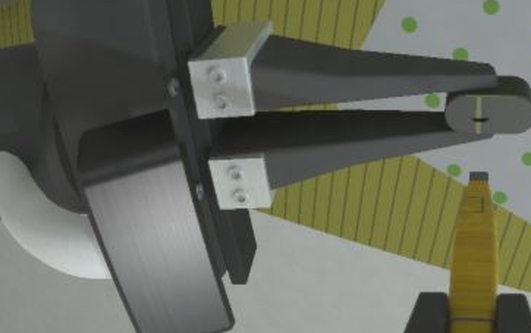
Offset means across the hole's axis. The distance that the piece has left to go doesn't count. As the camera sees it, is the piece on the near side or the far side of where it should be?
the far side
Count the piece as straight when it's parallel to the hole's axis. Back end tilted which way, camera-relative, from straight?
Toward the camera.
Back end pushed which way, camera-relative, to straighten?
Away from the camera.
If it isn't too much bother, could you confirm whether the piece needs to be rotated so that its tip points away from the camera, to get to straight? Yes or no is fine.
No
